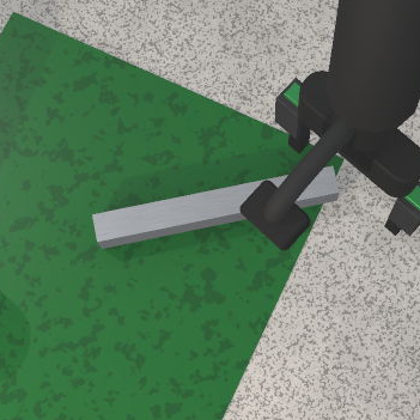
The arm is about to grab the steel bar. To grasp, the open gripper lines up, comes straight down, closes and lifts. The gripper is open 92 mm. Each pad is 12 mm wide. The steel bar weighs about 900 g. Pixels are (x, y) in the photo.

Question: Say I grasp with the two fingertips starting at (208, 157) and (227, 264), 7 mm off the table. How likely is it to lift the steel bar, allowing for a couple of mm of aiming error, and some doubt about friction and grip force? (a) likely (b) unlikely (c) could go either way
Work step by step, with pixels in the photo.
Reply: Way in: clear.
The fingers overlap it by 19 mm from their tips.
Width at the pads: 22 mm
Once gripped, the pads press on it head-on.
Weight: about 900 g
Center of mass: (217, 207), 0 mm horizontally from the middle of where it's gripped
The pads can hold that.
Answer: a
